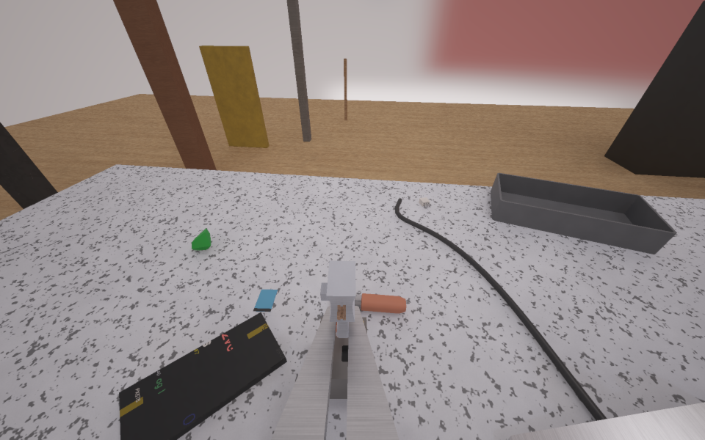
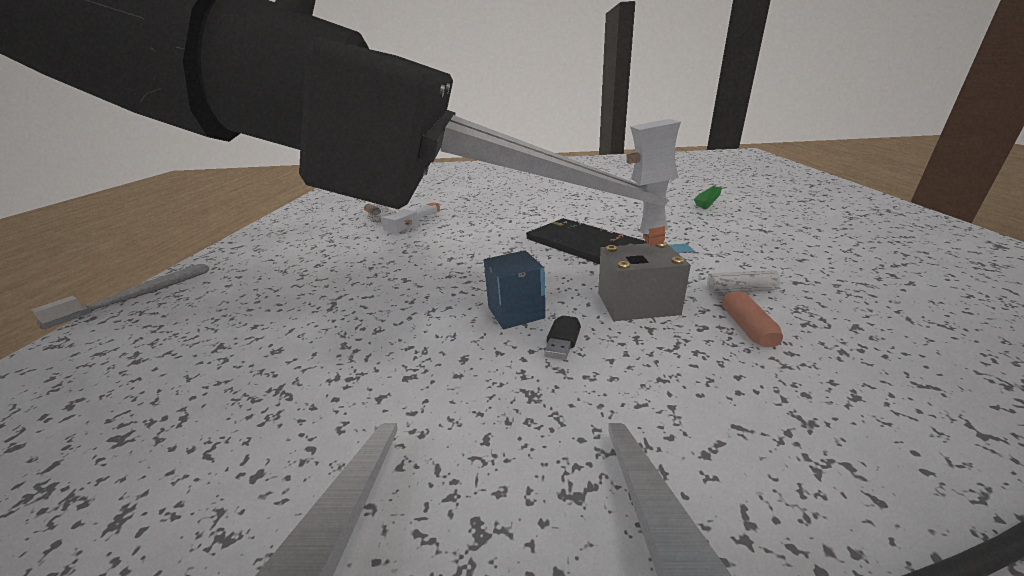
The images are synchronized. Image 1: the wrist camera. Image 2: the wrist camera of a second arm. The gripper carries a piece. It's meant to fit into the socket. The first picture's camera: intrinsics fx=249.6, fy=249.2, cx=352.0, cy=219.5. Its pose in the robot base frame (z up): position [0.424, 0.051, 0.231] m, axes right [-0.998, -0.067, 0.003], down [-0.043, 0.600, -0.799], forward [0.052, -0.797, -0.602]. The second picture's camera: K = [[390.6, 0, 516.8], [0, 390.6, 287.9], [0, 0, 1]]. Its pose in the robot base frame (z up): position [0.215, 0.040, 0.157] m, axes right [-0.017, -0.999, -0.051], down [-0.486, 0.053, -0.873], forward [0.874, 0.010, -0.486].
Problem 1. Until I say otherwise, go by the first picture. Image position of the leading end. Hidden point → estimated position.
[343, 331]
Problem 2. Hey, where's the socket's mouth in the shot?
[349, 353]
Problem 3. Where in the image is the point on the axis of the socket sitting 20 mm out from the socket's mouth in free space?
[349, 338]
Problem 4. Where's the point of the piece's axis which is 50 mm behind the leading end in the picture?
[342, 295]
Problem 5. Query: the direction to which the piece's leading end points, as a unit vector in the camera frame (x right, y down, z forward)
[-0.01, 0.72, 0.69]
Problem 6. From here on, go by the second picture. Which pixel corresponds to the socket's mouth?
[636, 259]
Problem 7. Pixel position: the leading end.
[653, 242]
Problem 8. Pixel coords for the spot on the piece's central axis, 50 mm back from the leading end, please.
[654, 159]
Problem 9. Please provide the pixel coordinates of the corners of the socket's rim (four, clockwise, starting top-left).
[624, 256], [642, 255], [649, 262], [631, 264]
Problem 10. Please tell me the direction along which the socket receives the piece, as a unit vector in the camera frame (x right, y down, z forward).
[0.05, 0.87, 0.49]
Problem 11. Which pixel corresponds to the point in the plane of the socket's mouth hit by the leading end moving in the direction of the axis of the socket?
[652, 255]
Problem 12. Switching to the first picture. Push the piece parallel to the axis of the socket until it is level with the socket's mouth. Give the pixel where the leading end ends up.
[343, 337]
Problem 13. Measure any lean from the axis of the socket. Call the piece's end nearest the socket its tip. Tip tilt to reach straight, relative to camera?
7° toward the camera.
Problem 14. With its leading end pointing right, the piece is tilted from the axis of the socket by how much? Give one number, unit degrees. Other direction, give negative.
0
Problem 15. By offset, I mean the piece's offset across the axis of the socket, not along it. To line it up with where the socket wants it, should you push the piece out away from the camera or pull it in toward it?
Pull in
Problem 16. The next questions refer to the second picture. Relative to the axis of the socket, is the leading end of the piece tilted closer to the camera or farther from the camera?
Farther
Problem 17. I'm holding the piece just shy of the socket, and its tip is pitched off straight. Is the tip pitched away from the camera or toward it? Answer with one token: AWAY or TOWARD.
AWAY
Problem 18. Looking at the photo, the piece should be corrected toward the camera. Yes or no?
Yes
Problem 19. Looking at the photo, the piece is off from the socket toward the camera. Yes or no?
No
